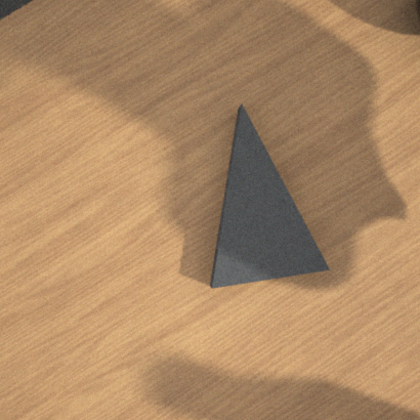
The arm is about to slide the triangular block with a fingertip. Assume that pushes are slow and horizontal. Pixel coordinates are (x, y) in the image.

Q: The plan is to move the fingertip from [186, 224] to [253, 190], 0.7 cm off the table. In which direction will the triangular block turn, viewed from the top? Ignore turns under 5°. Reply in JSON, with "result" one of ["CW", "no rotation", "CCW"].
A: {"result": "CW"}
